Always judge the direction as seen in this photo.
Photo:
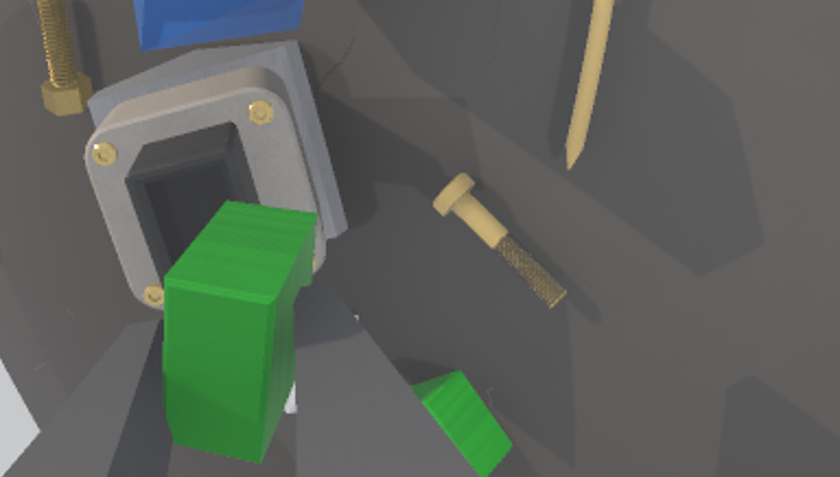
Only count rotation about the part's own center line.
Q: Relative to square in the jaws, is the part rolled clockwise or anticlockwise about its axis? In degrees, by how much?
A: 19.0° clockwise
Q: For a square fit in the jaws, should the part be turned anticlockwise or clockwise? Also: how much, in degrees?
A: 19.0° anticlockwise
